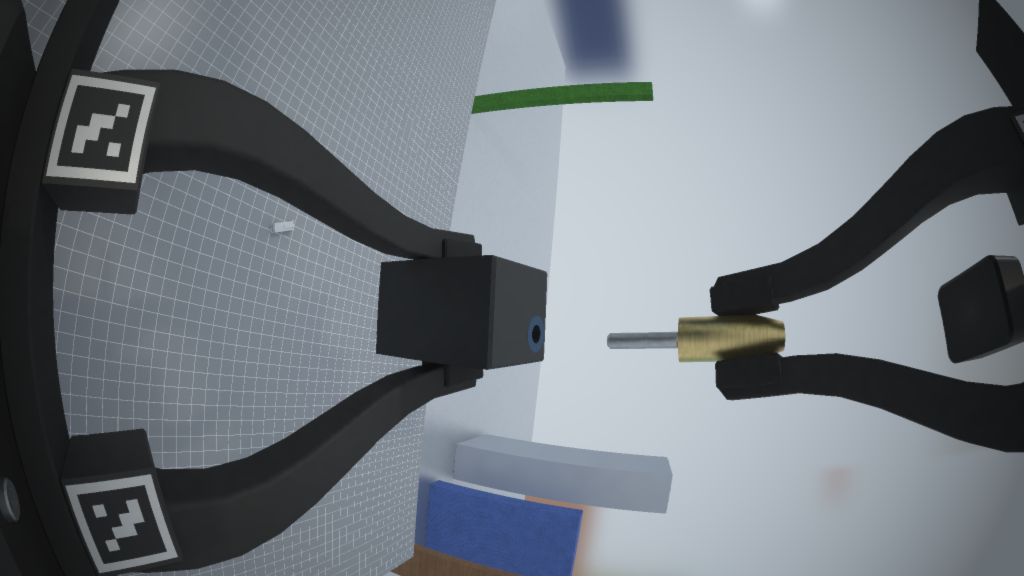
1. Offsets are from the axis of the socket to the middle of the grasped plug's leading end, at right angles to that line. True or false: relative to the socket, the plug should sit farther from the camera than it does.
False

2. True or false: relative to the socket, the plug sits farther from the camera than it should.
True

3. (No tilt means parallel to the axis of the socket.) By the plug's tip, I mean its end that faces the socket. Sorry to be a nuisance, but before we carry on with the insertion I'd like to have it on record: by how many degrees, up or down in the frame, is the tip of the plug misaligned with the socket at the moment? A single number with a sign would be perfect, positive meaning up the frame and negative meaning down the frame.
-3°

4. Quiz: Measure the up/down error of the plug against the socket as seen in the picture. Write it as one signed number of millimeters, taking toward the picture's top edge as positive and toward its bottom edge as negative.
-0.8 mm
